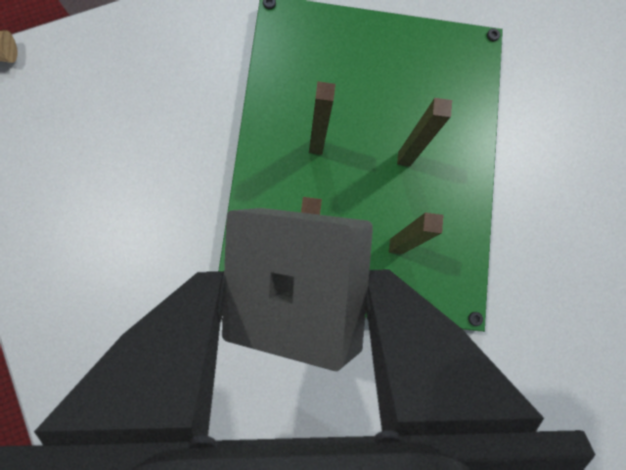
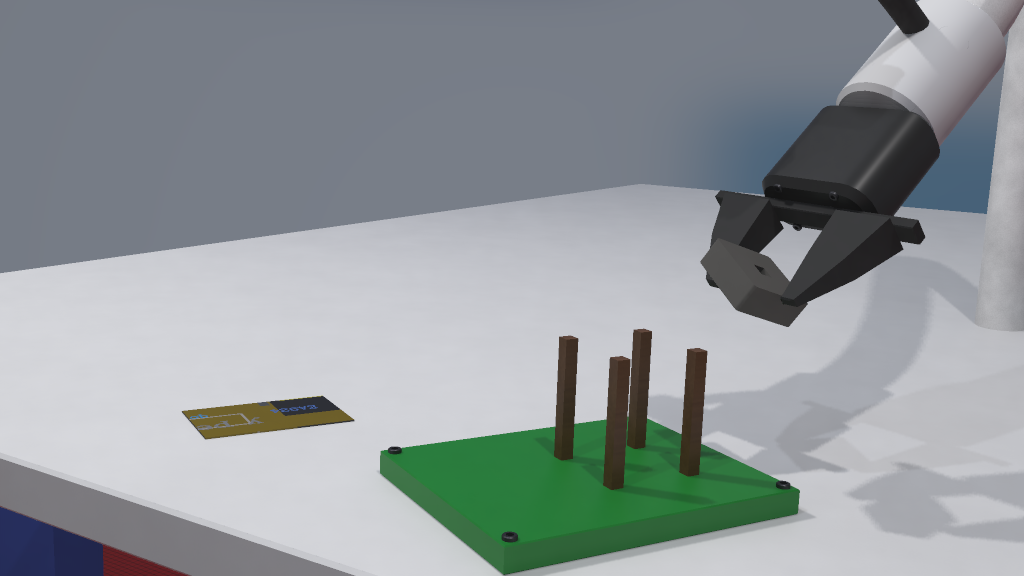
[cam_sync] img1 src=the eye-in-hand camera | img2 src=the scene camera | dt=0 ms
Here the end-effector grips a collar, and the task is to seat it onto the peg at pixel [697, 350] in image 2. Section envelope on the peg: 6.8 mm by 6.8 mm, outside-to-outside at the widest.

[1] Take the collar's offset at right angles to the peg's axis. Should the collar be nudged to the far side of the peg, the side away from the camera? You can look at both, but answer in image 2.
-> No
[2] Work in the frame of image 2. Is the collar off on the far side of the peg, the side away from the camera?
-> Yes
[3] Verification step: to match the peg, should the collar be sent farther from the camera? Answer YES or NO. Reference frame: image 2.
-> NO
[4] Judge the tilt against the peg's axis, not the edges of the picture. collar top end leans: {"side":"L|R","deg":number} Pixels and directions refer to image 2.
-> {"side":"R","deg":32}
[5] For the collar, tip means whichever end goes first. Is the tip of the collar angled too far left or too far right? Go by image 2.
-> Too far left
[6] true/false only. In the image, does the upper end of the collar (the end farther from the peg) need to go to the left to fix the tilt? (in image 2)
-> true
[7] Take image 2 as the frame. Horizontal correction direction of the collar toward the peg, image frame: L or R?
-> L
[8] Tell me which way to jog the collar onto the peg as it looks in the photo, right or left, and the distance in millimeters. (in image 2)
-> Left, 20.0 millimeters
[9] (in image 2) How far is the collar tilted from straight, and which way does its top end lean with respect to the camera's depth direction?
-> 11 degrees, top end toward the camera
